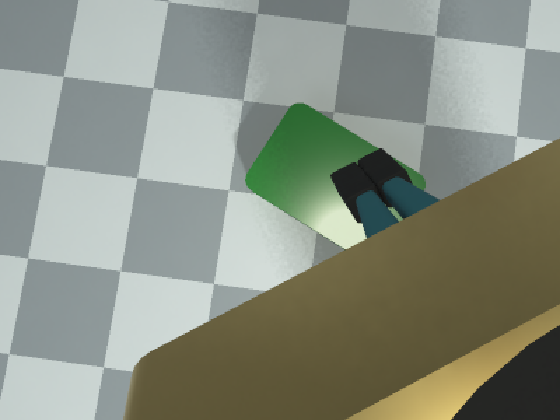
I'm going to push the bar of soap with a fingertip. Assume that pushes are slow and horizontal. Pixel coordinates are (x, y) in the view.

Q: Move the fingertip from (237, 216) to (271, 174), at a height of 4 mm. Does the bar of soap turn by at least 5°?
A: Yes
